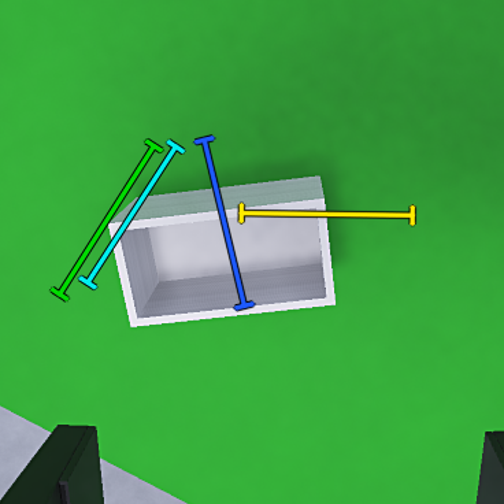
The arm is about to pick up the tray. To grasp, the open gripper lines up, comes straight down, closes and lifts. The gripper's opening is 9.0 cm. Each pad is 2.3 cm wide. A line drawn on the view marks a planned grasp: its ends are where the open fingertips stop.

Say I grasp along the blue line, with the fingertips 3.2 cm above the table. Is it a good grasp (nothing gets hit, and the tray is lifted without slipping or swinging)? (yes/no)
yes
